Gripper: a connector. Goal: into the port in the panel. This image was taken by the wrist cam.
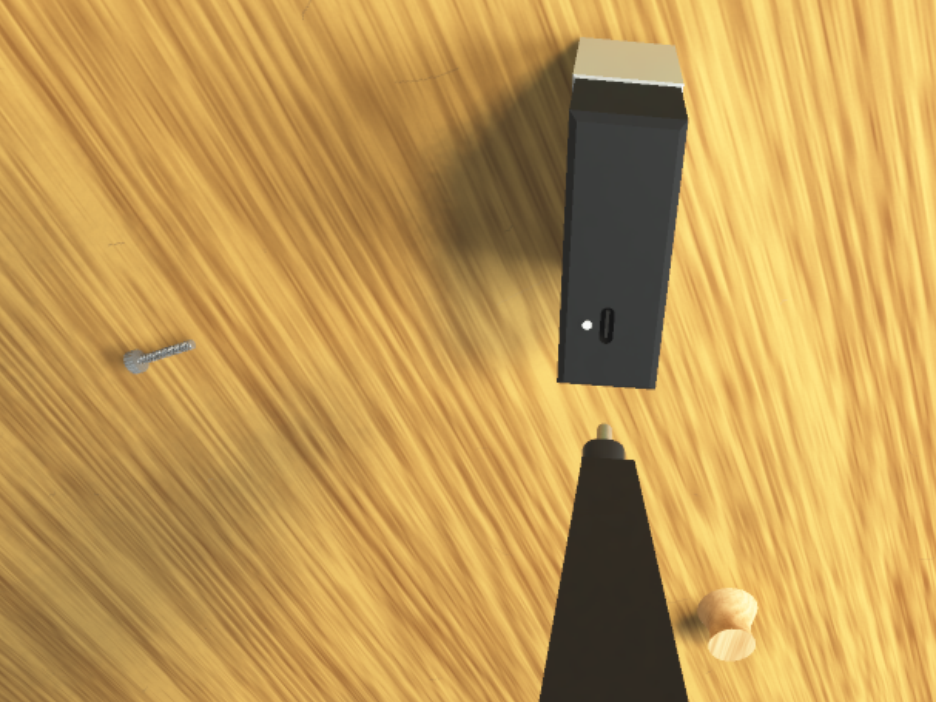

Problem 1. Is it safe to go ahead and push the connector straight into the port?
Yes. It's lined up and straight, so guide it straight in.

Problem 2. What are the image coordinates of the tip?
(603, 441)

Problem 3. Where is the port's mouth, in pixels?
(606, 326)

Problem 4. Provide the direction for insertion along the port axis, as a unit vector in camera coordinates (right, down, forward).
[0.00, -0.59, 0.81]

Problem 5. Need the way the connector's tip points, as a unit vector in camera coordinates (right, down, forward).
[0.00, -0.59, 0.81]

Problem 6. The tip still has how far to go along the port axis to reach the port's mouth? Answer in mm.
43.8 mm

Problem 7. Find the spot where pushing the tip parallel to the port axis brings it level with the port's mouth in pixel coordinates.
(606, 325)
